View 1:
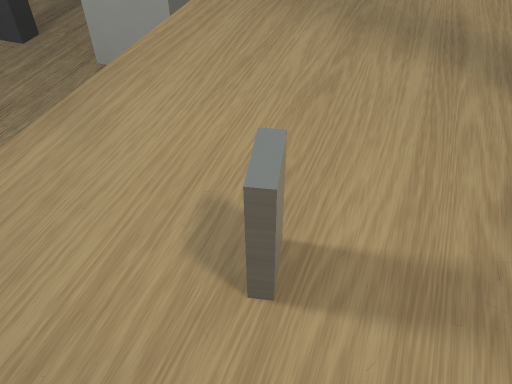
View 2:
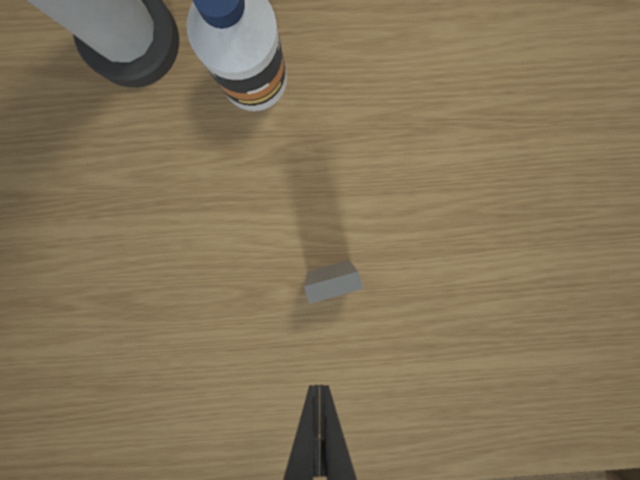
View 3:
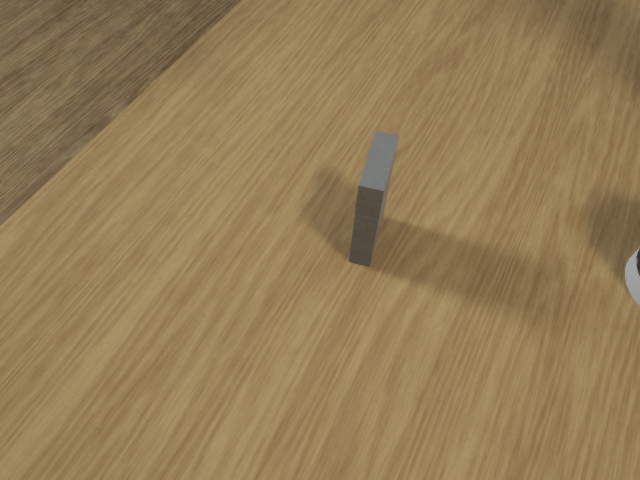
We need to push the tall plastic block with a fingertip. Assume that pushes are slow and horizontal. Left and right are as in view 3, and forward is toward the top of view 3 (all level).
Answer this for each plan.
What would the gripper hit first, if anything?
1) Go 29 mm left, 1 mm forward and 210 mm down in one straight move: The table
